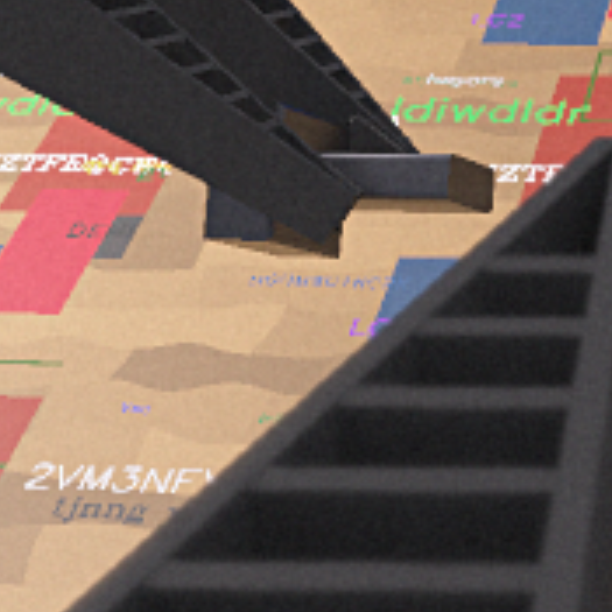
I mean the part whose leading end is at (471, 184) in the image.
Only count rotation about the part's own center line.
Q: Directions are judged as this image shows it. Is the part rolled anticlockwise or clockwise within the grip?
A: clockwise
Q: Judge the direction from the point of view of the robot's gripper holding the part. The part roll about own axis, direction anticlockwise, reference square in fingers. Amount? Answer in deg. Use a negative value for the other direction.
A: 19
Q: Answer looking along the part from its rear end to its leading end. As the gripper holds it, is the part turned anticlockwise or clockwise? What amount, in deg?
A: anticlockwise, 19°
